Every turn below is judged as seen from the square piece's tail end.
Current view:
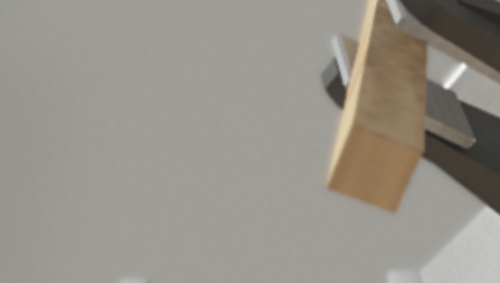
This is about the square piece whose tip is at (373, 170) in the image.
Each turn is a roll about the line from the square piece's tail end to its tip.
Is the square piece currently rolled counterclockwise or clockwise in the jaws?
clockwise
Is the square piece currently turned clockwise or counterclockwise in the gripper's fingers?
clockwise
